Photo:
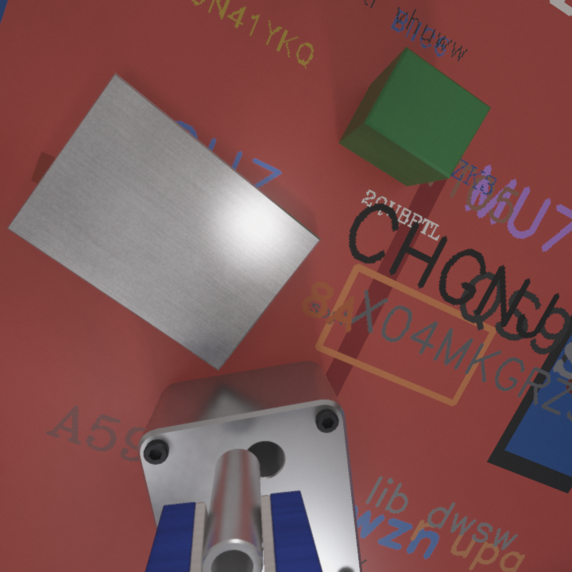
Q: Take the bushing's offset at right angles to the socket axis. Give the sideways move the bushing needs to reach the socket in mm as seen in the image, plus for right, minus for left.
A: +7 mm
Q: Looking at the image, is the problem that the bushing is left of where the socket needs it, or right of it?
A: It's left of it.
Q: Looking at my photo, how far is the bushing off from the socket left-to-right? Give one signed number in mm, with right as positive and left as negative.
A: -7 mm
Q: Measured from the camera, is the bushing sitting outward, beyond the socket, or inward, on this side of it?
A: Inward
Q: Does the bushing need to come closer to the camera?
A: No.
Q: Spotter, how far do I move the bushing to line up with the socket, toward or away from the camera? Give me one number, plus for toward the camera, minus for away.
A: -6 mm
